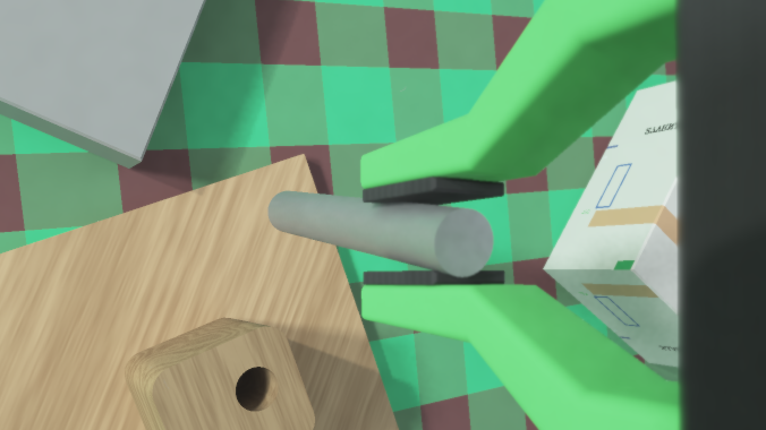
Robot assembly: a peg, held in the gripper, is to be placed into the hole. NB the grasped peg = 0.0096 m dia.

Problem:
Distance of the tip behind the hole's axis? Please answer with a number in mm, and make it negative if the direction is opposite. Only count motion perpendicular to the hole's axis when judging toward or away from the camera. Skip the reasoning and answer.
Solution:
1.3

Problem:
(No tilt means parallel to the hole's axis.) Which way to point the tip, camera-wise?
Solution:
Toward the camera.

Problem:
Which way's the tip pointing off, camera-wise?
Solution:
Away from the camera.

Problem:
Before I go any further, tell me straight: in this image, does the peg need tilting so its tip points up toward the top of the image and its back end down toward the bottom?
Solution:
No

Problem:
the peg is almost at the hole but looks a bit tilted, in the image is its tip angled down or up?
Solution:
its tip is angled up.

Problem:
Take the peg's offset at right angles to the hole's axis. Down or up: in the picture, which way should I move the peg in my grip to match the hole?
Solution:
down

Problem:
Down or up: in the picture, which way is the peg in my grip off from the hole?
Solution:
up
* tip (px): [288, 211]
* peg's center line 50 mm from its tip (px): [381, 228]
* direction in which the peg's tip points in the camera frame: [-0.44, -0.13, 0.89]
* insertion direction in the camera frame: [-0.50, -0.01, 0.87]
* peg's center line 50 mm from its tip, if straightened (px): [397, 194]
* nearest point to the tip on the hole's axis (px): [260, 390]
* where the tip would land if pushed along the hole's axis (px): [285, 212]
